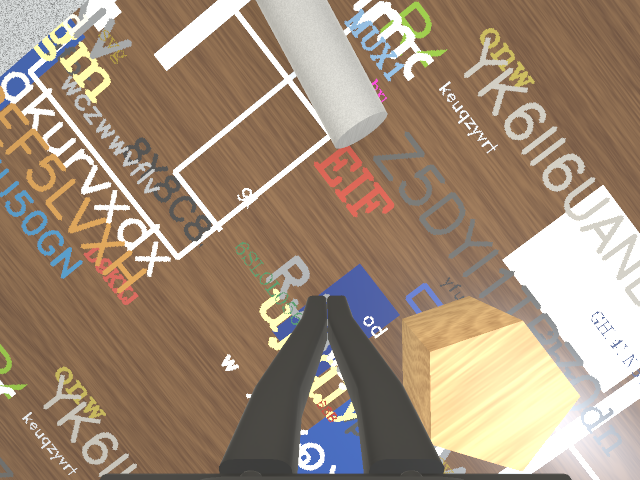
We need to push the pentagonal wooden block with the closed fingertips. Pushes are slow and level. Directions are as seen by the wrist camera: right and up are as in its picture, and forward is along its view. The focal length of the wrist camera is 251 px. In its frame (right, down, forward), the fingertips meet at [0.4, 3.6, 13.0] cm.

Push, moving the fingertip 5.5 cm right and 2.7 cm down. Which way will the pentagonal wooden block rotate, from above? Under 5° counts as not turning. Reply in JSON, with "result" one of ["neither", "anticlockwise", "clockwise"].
{"result": "neither"}

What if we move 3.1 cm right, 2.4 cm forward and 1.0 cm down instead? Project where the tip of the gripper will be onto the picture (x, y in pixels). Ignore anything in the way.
[377, 314]

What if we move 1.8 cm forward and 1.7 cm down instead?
[326, 328]
